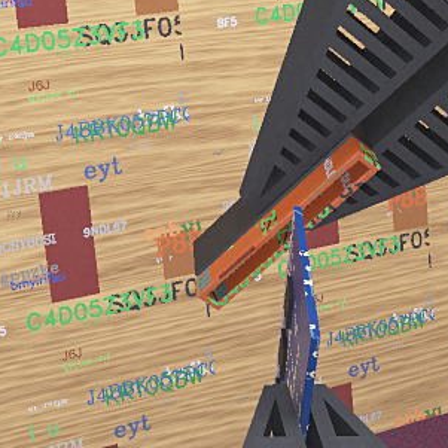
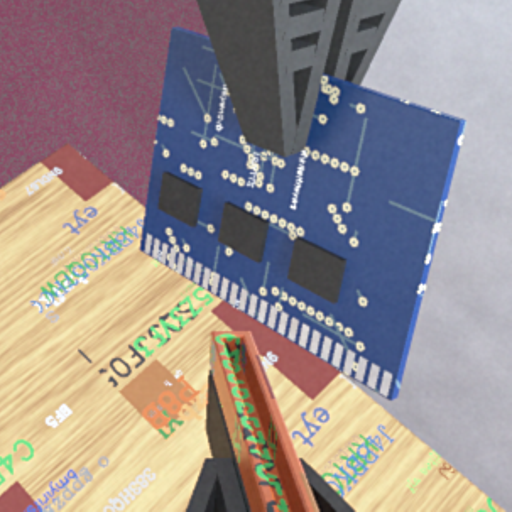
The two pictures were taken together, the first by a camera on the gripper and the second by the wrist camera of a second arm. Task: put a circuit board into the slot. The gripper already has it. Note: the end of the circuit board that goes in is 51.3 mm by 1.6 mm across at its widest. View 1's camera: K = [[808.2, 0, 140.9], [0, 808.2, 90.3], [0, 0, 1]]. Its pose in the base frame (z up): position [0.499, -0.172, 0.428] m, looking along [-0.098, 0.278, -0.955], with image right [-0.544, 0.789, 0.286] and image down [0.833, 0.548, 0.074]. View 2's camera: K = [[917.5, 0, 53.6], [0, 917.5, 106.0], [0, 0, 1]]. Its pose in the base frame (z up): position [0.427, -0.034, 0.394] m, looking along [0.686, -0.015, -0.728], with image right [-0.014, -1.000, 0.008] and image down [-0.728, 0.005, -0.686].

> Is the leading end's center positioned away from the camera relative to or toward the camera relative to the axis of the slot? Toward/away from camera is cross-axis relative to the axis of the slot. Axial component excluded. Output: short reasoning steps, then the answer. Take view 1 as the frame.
View 1: leading end at (286, 300), slot at (284, 236)
View 2: leading end at (252, 315), slot at (263, 425)
Let g be the gap along the axis, d the offset away from view 1's camera, and s the offset to the right in view 1
s ≈ -2.6 mm
In view 1 it looks 14.2 mm out along the axis: 0.63 g + 0.77 d + 0.01 s = 14.2
In view 2 it looks -3.1 mm across the axis (right is positive): -0.93 d - 0.38 s = -3.1
Solving: g = 17.2 mm, d = 4.4 mm
Answer: Away

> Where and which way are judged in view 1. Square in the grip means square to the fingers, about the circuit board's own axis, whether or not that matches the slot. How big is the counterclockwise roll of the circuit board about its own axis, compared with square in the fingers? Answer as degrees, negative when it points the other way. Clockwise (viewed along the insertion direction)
0

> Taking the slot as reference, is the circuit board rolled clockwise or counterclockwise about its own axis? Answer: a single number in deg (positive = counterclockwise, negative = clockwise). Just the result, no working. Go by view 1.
38

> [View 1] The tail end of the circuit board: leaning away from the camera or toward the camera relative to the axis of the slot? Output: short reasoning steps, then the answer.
Leading end at (286, 300)
30 mm back along its center line: (296, 400)
If it were straight, that would be at (308, 407)
The difference has a component of 8.6 px toward the camera
At about 3.57 px/mm, that's 8.6 / 3.57 = 2.4 mm
Its tail end leans asin(2.4 / 30) = 5° that way, so its leading end points away from the camera
Answer: Toward

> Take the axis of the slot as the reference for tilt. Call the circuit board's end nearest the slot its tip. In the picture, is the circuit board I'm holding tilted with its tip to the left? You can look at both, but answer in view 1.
No
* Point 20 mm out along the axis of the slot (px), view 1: (296, 293)
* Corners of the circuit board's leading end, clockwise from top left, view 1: (293, 207), (300, 208), (280, 383), (273, 383)
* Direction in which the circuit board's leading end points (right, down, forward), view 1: [0.10, -0.41, 0.91]
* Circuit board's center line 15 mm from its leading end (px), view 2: (268, 230)
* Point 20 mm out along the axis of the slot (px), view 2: (272, 314)
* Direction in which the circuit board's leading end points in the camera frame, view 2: [-0.10, 0.95, 0.30]
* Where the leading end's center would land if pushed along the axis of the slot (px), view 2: (245, 406)
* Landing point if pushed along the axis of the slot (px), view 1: (276, 252)
